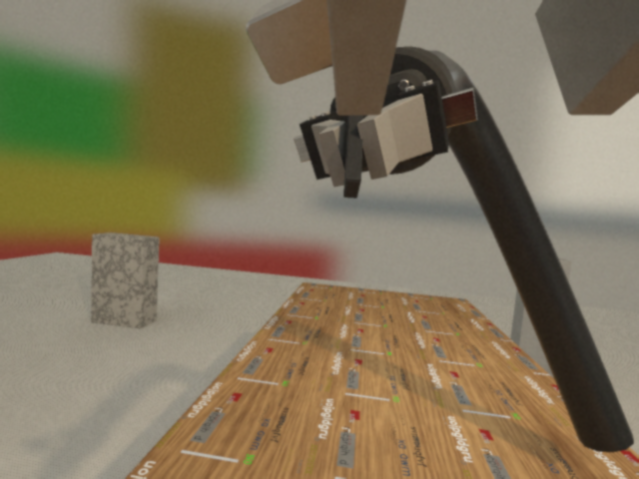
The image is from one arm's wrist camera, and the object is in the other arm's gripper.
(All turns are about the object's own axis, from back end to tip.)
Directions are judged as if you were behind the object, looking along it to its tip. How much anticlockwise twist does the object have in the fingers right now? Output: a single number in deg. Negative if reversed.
27
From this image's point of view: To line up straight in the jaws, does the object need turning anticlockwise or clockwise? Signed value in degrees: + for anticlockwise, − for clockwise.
27
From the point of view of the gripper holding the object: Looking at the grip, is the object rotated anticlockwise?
yes
